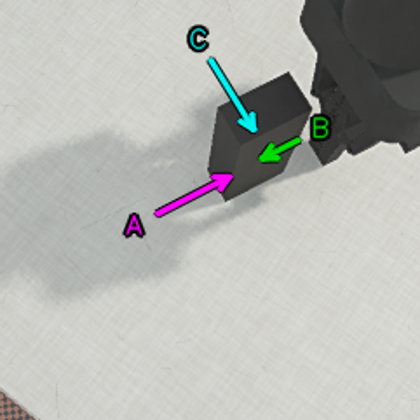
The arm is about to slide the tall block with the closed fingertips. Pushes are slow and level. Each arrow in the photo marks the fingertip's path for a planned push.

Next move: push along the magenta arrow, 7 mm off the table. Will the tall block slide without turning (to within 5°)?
Yes

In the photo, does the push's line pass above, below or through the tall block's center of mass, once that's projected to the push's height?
Through it

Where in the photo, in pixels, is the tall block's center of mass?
[254, 143]

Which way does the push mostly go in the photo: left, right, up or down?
right

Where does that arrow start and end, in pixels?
From [157, 213] to [229, 176]
